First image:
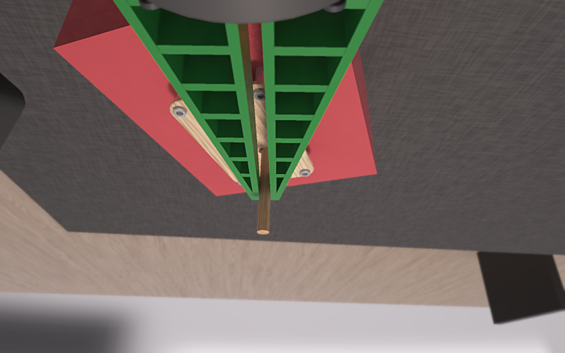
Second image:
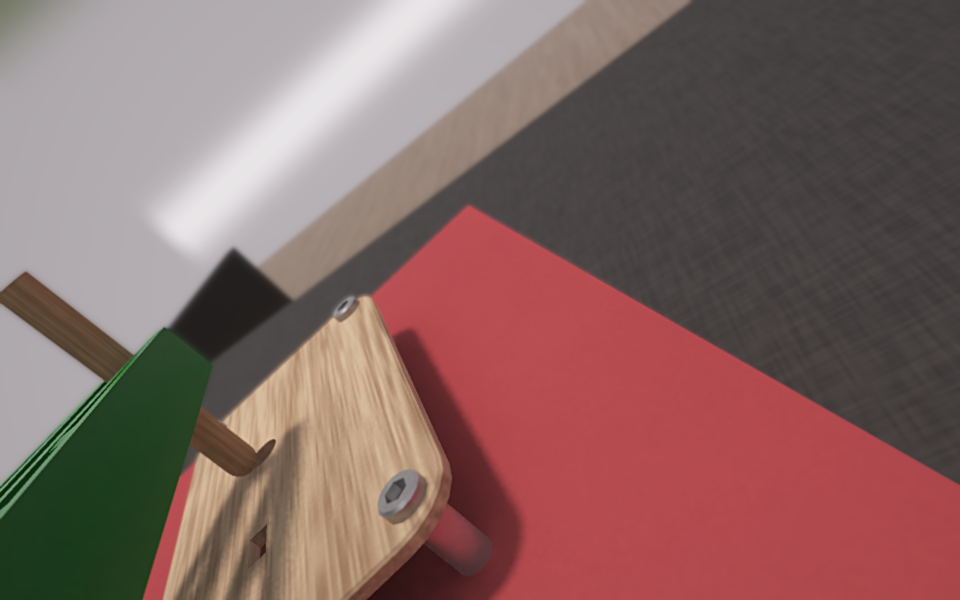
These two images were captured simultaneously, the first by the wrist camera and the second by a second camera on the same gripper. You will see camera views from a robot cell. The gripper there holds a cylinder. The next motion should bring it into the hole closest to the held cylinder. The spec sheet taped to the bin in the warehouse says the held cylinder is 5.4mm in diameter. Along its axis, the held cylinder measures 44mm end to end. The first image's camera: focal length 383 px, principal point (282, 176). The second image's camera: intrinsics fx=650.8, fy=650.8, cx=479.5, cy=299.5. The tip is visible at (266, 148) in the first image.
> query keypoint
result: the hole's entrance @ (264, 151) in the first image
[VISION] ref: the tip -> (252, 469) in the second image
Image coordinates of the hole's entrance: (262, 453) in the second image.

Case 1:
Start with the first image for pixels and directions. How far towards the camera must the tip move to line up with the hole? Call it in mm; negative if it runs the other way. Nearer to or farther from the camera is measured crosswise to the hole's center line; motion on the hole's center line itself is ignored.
-2.9
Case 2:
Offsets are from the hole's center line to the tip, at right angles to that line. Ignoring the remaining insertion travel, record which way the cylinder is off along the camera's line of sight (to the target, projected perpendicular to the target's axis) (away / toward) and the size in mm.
Toward, 2.9 mm
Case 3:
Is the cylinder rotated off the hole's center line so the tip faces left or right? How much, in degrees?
right, 1 degree
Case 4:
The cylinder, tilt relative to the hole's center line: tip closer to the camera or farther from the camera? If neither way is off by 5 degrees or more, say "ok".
ok
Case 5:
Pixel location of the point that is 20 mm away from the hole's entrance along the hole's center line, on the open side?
(263, 185)
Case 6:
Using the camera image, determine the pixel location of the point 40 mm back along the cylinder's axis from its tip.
(263, 222)
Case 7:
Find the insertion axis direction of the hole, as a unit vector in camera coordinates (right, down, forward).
[0.01, -0.88, 0.47]
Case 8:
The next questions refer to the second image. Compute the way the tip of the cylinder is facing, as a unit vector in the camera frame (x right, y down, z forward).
[0.62, 0.68, 0.39]
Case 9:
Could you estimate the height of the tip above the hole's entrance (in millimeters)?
0.2 mm
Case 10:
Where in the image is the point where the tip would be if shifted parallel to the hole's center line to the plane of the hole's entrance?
(252, 469)
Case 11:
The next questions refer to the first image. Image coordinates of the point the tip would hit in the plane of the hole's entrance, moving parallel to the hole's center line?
(266, 148)
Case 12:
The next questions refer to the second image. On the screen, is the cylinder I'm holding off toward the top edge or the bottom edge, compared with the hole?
bottom
